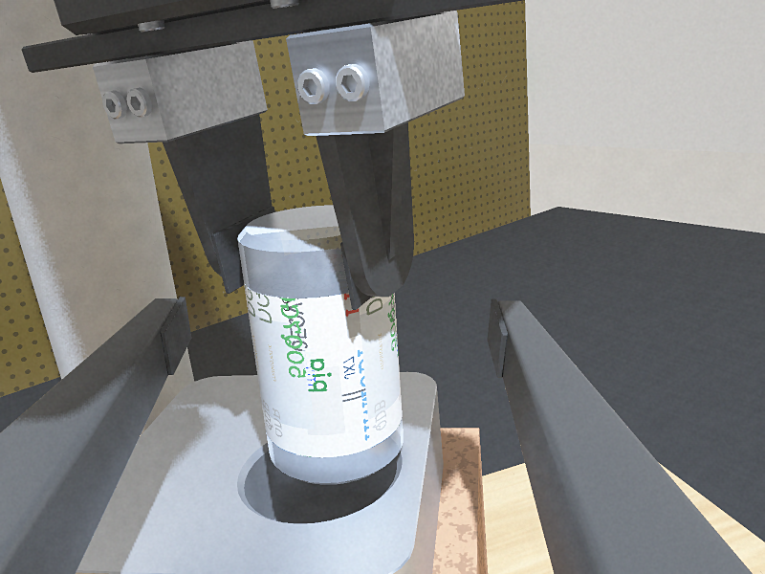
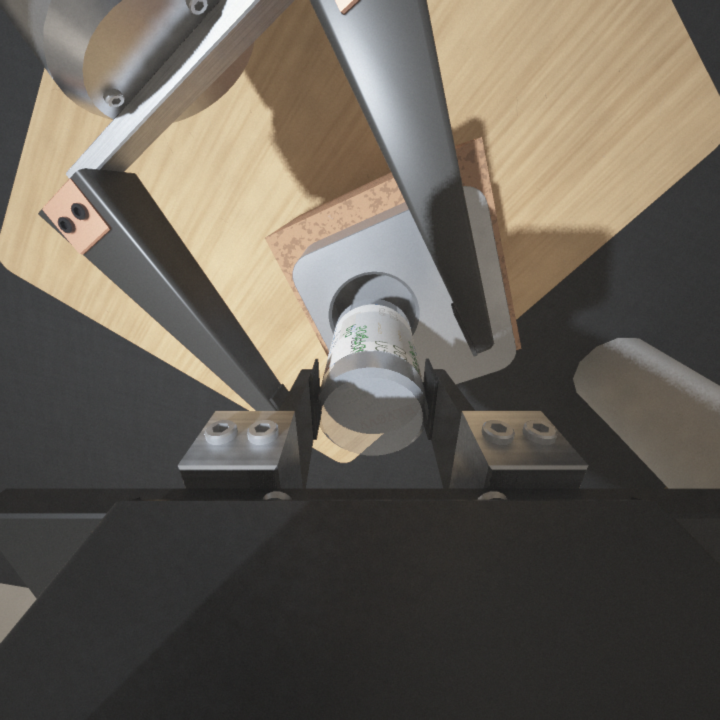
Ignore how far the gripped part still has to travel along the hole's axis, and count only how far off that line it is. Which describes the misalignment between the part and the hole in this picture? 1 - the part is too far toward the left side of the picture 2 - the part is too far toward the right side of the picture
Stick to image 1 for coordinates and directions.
2
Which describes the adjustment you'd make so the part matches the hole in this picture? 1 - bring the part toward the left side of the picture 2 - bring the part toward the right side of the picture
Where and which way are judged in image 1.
1
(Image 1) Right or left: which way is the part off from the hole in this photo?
It's off to the right.
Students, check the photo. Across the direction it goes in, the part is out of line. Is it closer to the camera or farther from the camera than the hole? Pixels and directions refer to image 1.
Farther
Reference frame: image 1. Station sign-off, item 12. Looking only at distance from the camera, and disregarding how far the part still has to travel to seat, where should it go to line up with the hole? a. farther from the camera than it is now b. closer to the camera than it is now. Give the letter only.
b
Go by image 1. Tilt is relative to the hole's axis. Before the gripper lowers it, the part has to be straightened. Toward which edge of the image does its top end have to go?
Left
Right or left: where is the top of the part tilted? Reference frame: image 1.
right
